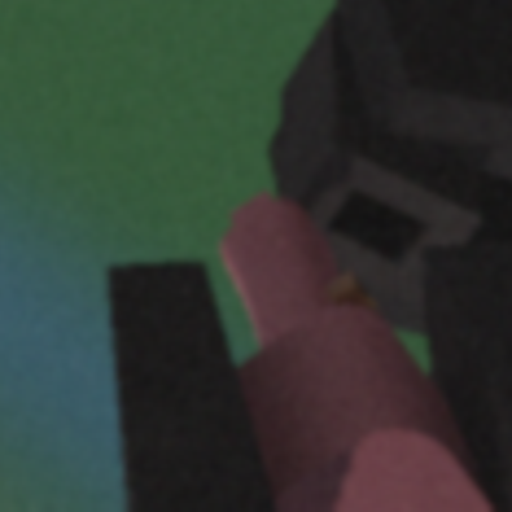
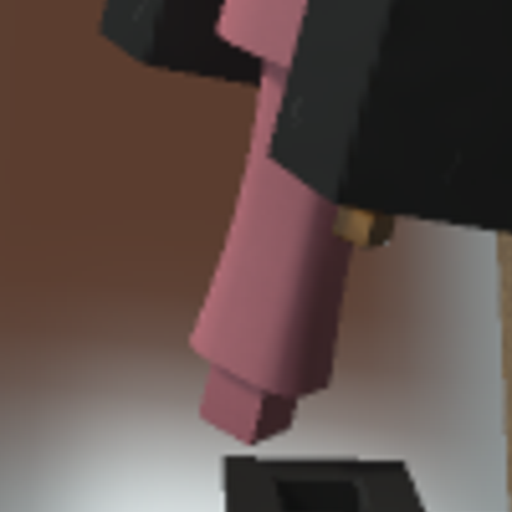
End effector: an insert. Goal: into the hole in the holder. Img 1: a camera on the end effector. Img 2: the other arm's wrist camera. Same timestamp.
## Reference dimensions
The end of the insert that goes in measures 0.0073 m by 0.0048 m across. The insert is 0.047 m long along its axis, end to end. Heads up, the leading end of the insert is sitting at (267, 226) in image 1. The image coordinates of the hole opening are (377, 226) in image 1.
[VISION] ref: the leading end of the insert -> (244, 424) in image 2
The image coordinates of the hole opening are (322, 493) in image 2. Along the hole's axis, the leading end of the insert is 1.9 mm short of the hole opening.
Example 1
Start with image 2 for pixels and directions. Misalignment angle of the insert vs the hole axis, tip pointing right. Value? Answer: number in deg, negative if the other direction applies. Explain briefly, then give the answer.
Tip at (244, 424)
10 mm back along its center line: (274, 306)
If it were straight, that would be at (234, 296)
The difference has a component of 38.9 px right
At about 12.4 px/mm, that's 38.9 / 12.4 = 3.1 mm
Its tail end leans asin(3.1 / 10) = 18° that way, so its tip points left
So: -18
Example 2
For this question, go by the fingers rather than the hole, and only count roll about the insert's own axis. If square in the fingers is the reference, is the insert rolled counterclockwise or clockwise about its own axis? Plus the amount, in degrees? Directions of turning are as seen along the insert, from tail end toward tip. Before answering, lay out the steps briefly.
Across its tip, its midline runs from (218, 409) to (270, 439)
Square in the fingers, that would run from (229, 408) to (259, 439)
So it's rolled about 32° counterclockwise
So: Counterclockwise, 32°
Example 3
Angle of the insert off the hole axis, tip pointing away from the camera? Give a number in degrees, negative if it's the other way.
5
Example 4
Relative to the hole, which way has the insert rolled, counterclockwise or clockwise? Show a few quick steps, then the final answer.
Across its tip, its midline runs from (218, 409) to (270, 439)
Matched to the hole, that would run from (215, 414) to (273, 434)
So it's rolled about 30° clockwise
So: Clockwise
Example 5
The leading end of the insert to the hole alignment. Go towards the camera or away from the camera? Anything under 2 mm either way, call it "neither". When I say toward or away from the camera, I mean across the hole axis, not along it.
Towards
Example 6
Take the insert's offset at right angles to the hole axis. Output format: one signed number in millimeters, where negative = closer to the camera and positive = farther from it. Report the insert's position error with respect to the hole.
10.1
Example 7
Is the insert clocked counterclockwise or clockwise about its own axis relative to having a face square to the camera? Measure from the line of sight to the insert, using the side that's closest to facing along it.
Clockwise
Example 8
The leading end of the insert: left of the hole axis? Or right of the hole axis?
Left
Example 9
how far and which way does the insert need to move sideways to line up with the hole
5.6 mm right
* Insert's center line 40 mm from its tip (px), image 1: (364, 487)
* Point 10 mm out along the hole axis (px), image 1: (380, 299)
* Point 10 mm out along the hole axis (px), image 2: (310, 355)
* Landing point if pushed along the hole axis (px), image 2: (246, 449)
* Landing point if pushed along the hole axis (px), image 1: (267, 213)
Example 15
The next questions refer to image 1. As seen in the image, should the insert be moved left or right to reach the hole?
Right
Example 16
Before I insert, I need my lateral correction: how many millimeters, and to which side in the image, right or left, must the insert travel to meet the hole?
11.5 mm, right
